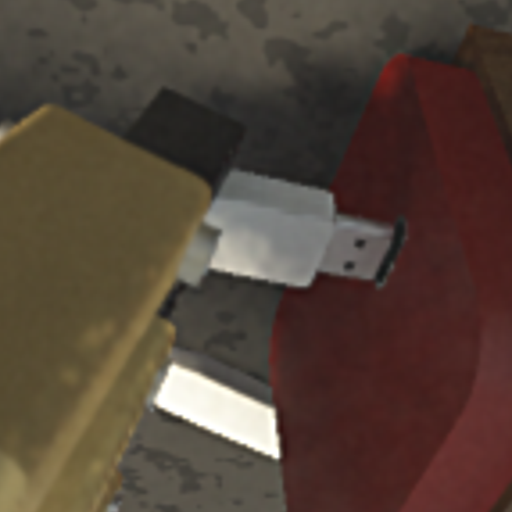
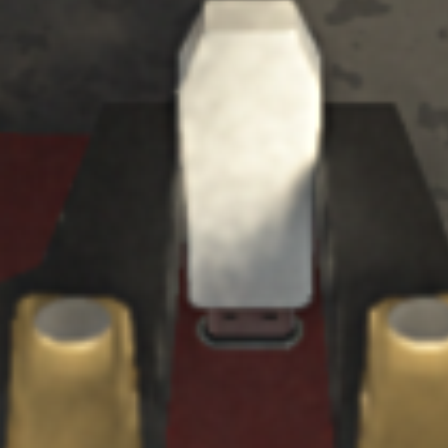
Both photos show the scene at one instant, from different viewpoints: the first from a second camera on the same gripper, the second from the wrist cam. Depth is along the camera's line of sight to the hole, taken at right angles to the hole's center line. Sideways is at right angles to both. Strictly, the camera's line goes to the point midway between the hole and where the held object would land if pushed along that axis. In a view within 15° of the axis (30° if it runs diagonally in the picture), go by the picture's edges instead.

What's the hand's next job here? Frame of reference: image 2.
It's lined up and straight, so slide it straight in.
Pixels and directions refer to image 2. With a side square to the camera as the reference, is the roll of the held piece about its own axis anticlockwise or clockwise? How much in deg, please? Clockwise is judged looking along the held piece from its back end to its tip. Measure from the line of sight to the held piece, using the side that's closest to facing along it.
0°
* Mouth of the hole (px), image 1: (390, 252)
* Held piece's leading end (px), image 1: (382, 252)
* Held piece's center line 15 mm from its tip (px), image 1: (247, 225)
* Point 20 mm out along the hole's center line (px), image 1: (209, 215)
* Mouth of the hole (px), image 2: (250, 329)
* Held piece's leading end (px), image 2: (250, 326)
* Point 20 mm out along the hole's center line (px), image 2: (250, 202)
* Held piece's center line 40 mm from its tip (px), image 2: (249, 27)
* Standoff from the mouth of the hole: 1 mm
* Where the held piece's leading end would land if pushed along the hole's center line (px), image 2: (250, 331)
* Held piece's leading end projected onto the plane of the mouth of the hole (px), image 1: (390, 253)
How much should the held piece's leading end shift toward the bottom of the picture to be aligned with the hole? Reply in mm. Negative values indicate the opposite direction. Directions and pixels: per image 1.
0
